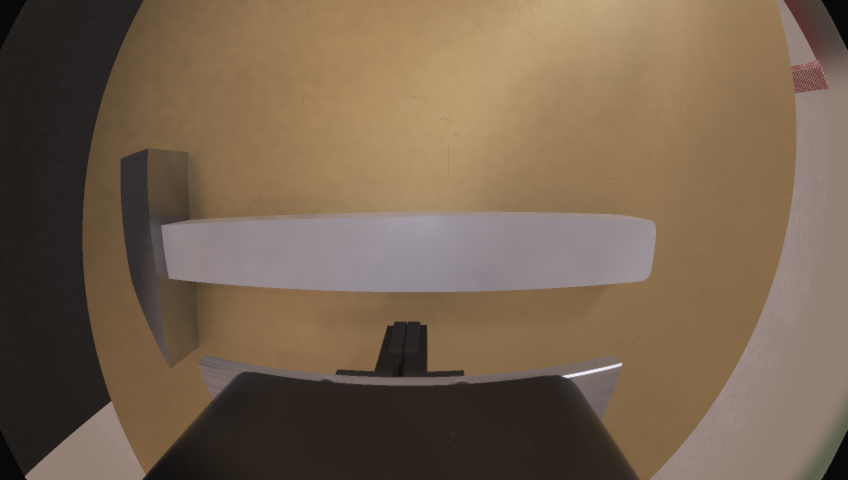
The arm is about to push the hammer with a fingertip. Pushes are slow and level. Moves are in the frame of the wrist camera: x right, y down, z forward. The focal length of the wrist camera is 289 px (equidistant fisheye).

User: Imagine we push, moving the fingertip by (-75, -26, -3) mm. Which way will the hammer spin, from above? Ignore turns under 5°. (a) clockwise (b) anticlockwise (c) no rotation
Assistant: b

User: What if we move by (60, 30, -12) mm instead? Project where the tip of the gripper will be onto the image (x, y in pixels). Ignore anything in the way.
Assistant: (546, 401)
